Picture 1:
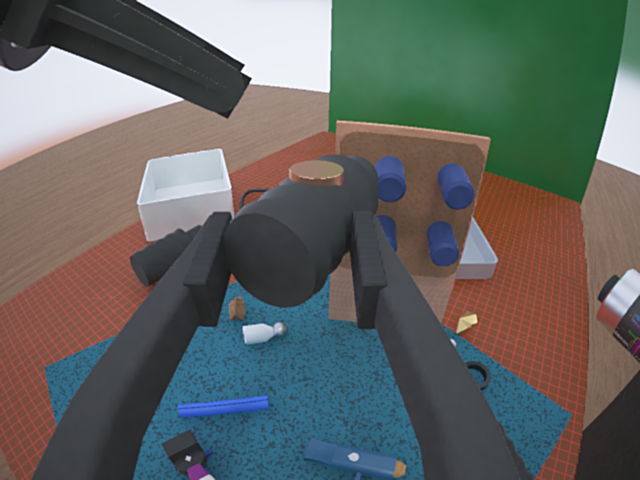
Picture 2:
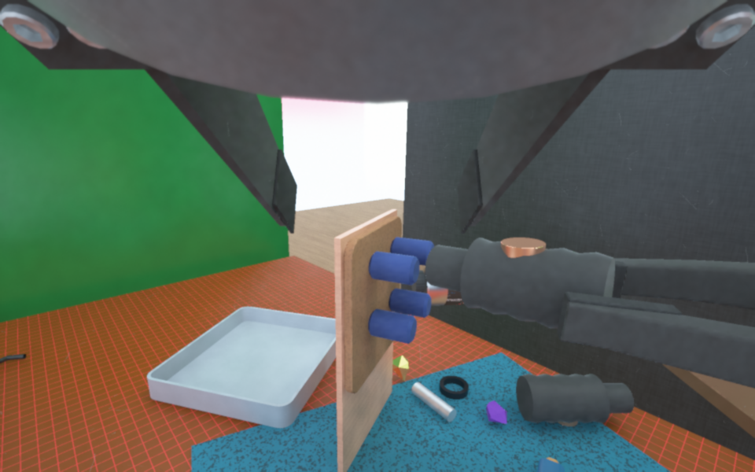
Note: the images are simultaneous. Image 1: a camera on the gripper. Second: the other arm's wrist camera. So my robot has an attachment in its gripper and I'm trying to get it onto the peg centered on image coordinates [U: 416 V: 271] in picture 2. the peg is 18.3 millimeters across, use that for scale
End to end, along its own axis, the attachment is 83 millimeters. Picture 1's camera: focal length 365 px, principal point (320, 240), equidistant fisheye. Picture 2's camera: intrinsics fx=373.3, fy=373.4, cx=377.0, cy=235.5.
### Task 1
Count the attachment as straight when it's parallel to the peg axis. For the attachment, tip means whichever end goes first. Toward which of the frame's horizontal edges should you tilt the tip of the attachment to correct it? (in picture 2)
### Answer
Toward the bottom edge
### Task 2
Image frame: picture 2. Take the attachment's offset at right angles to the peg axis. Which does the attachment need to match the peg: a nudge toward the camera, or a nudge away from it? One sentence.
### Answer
It needs a nudge away from the camera.
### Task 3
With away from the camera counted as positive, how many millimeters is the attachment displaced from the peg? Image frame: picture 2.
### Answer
-21.5 mm
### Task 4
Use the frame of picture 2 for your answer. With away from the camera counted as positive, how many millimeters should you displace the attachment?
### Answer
21.5 mm
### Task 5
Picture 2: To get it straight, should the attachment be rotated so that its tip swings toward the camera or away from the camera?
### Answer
Toward the camera
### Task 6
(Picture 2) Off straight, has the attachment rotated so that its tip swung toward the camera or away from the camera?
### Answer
Away from the camera
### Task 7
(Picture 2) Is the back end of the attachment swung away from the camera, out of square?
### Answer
No
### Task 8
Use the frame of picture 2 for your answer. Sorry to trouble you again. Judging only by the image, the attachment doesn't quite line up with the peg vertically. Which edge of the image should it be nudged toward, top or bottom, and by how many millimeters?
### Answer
Bottom, 5.1 mm
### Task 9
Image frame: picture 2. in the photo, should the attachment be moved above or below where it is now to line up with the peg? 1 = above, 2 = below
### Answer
2
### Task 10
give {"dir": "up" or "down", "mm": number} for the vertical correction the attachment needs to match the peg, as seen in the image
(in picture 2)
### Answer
{"dir": "down", "mm": 5.1}
